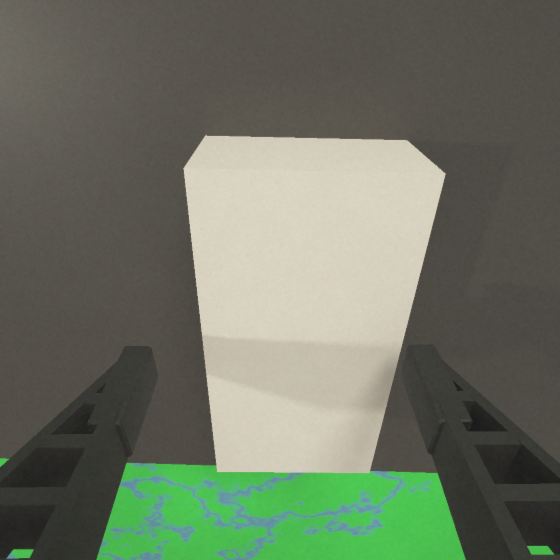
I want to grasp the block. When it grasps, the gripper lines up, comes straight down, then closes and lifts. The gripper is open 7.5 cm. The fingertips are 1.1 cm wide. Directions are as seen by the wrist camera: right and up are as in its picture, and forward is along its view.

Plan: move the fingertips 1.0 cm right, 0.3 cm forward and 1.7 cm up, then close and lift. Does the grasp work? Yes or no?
Yes
